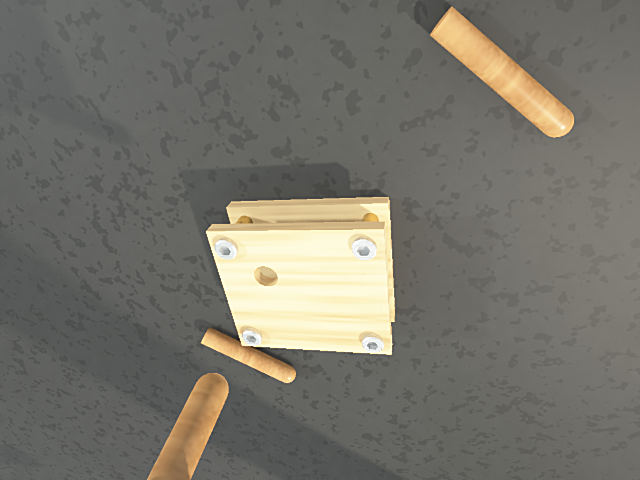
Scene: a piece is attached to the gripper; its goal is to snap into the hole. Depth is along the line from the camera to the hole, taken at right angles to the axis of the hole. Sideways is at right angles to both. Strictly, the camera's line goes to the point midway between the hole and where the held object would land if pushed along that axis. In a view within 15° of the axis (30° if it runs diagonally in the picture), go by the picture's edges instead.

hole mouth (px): (265, 276)
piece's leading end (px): (218, 375)
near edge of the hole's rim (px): (270, 267)
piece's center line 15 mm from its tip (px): (185, 443)
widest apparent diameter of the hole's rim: 25 px
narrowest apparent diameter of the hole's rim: 19 px
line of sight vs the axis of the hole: 42°
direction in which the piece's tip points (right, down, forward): [0.25, -0.68, 0.69]
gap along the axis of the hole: 41.0 mm
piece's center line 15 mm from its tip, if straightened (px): (186, 437)
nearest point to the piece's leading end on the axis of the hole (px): (209, 384)
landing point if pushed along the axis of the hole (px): (273, 268)
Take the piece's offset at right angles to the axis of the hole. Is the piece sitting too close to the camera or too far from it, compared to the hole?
Too close
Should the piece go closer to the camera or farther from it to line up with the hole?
Farther
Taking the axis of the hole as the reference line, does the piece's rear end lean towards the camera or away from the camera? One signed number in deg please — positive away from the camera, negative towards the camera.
+11
